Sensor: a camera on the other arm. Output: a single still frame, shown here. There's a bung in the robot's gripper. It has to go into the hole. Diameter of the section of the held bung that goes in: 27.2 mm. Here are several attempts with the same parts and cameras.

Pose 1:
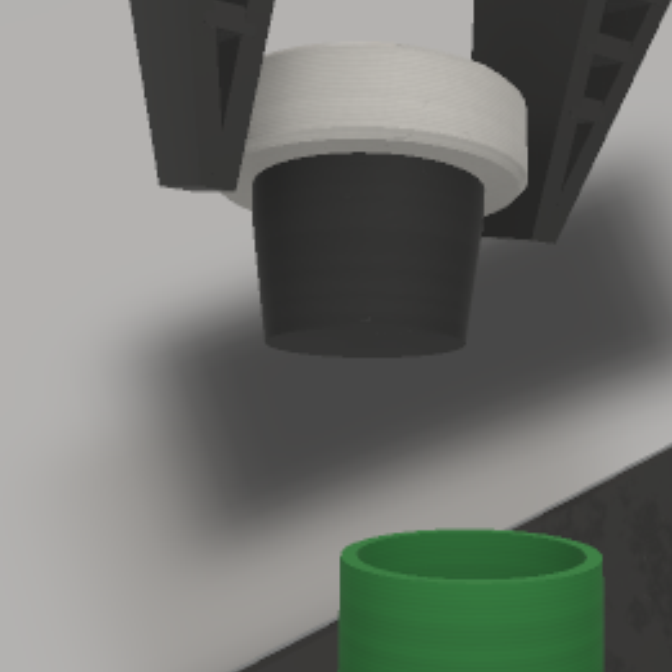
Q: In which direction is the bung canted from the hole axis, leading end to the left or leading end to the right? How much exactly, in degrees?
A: 0 deg
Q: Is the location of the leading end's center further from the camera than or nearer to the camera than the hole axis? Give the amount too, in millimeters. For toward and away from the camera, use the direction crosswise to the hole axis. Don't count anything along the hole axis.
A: 8 mm nearer
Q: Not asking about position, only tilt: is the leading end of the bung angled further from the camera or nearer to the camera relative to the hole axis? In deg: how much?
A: 8 deg nearer
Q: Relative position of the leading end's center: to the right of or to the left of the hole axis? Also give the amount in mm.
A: 13 mm left
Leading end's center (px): (366, 344)
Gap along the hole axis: 25 mm

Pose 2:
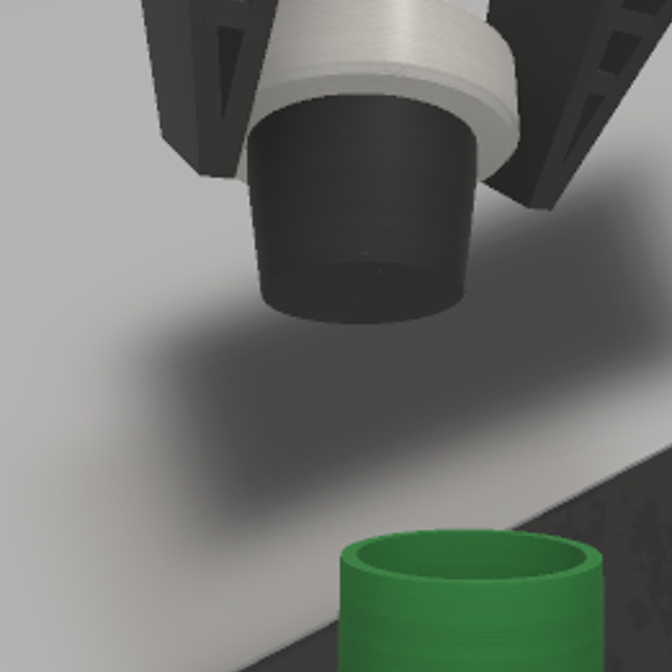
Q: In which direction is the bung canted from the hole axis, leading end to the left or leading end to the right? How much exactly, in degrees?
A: 2 deg right
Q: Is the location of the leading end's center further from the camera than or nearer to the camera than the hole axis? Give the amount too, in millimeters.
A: 9 mm nearer
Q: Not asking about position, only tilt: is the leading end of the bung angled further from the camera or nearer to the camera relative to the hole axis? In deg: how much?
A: 15 deg nearer
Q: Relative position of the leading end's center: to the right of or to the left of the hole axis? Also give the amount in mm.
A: 13 mm left
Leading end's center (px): (363, 295)
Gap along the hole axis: 30 mm

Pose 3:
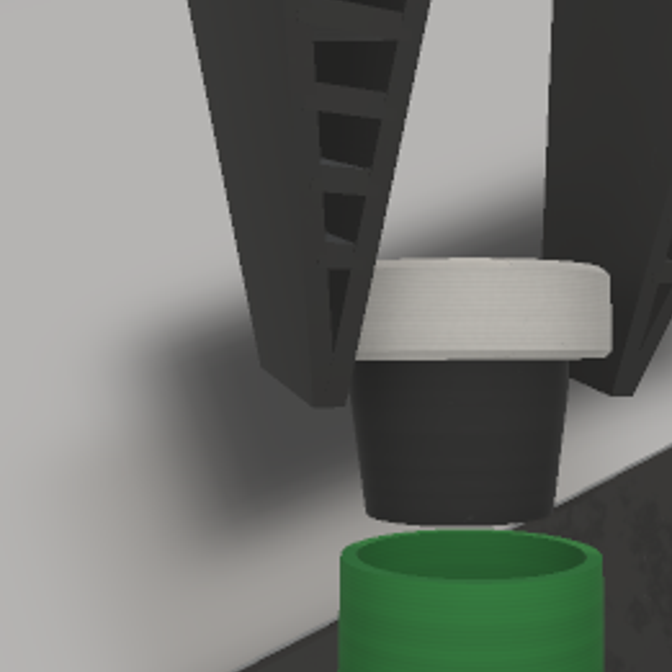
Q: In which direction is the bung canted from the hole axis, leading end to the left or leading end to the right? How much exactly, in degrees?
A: 1 deg right
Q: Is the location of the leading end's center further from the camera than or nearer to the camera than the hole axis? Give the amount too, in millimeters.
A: 2 mm further
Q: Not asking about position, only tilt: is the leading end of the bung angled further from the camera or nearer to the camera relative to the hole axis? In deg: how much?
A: 0 deg
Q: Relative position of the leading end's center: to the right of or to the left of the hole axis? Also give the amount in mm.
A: 1 mm left
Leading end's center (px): (459, 510)
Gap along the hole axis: 5 mm

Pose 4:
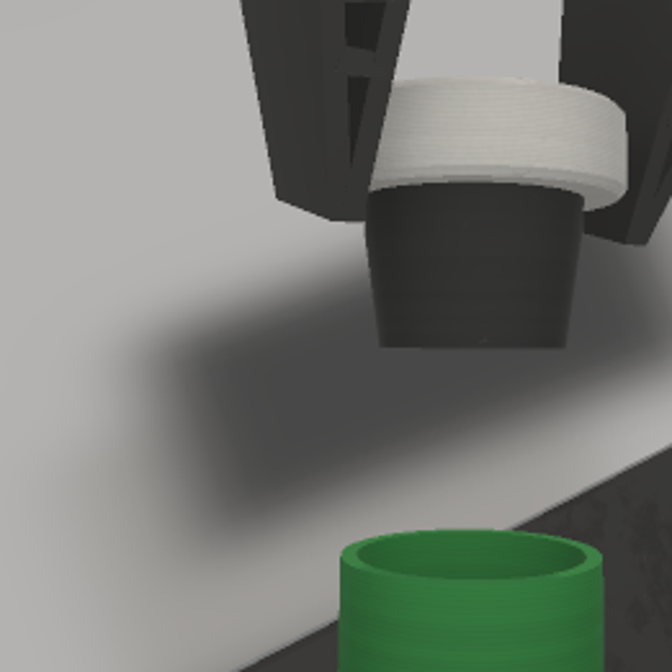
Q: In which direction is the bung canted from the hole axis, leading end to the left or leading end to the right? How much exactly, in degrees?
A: 0 deg
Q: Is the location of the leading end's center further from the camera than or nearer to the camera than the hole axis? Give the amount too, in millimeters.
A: 0 mm
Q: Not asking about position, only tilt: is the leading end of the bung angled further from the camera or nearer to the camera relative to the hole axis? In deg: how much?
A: 0 deg
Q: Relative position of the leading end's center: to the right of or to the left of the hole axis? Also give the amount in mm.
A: 0 mm
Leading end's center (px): (472, 348)
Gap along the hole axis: 24 mm

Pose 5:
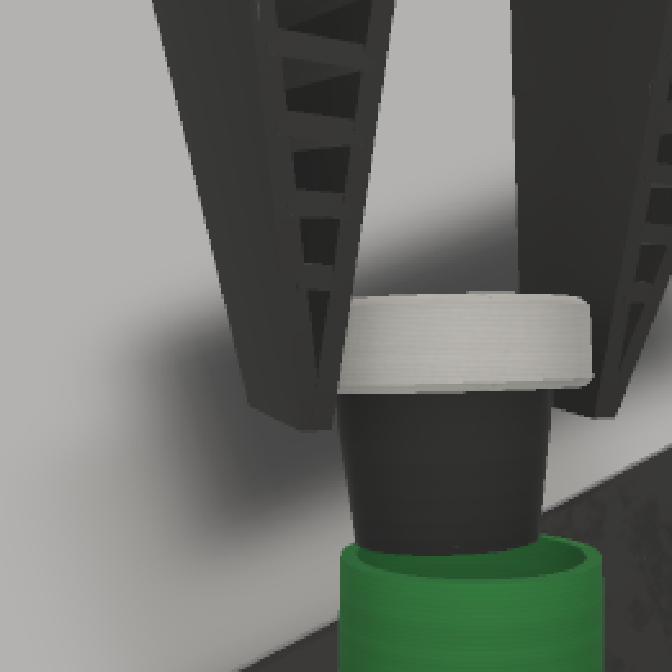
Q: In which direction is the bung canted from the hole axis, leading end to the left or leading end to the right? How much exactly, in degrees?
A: 2 deg right
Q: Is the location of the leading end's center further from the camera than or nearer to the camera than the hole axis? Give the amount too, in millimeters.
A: 5 mm further
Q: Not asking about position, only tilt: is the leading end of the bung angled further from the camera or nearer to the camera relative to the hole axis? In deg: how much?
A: 1 deg nearer
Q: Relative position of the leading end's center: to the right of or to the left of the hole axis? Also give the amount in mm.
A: 3 mm left
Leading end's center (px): (447, 538)
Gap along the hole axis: 1 mm

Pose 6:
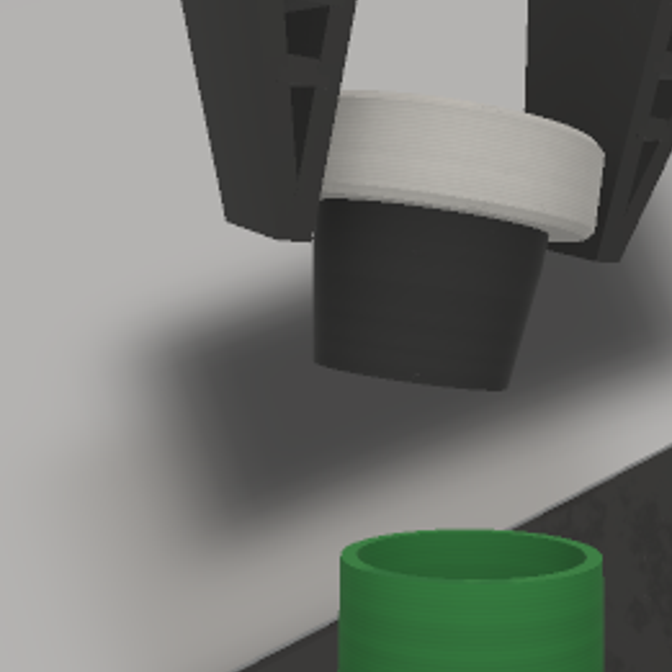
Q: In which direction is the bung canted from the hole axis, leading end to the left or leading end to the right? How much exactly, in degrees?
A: 8 deg left
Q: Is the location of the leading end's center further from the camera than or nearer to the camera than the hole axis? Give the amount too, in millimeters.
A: 6 mm nearer
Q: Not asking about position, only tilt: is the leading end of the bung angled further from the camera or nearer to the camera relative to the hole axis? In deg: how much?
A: 2 deg further
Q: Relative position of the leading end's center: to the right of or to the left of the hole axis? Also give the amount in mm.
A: 7 mm left
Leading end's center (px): (410, 374)
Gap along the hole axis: 21 mm

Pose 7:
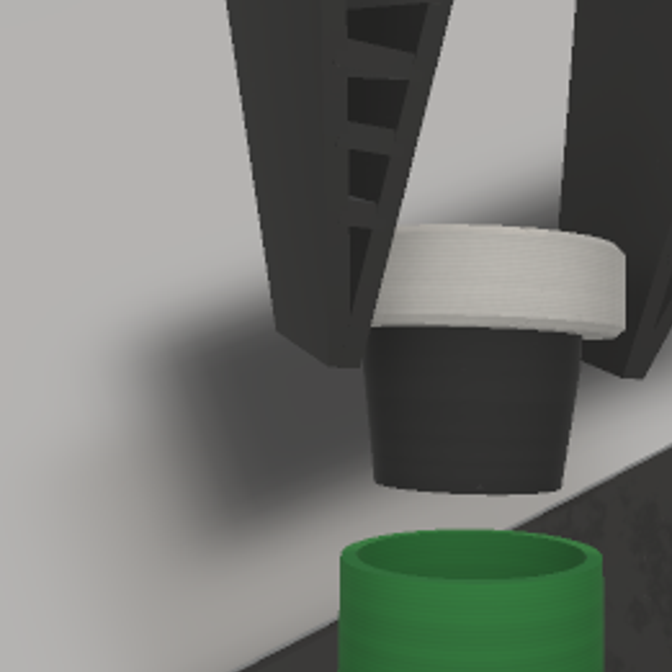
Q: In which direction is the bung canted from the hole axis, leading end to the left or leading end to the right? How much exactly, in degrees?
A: 1 deg left
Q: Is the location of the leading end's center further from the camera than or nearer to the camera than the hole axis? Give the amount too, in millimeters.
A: 2 mm further
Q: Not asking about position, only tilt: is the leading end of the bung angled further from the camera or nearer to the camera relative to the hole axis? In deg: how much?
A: 2 deg nearer
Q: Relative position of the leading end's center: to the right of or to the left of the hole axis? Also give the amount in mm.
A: 0 mm
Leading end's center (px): (467, 483)
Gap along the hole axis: 8 mm

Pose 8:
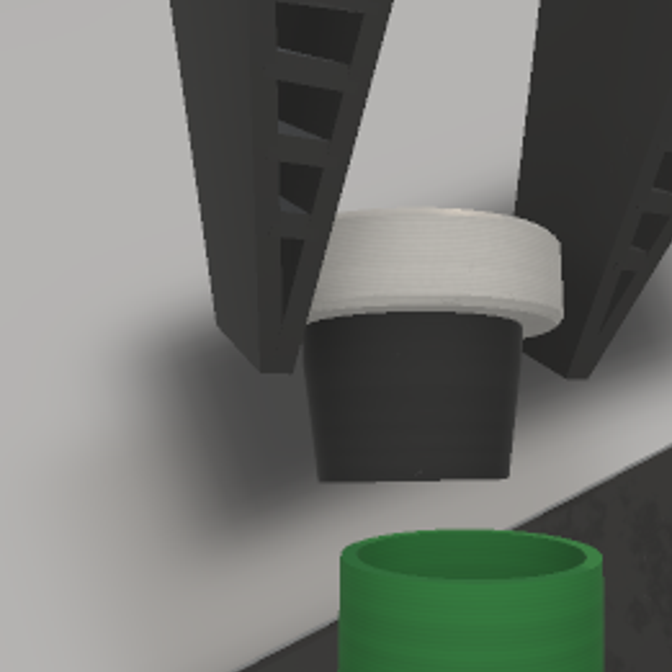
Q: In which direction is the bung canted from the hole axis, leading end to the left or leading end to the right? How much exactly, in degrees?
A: 1 deg right
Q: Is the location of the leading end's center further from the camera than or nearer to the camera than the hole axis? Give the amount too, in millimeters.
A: 0 mm
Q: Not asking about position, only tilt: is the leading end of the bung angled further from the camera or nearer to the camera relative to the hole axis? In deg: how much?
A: 7 deg nearer
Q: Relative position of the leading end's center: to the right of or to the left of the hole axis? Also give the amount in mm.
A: 7 mm left
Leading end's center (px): (413, 481)
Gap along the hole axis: 8 mm
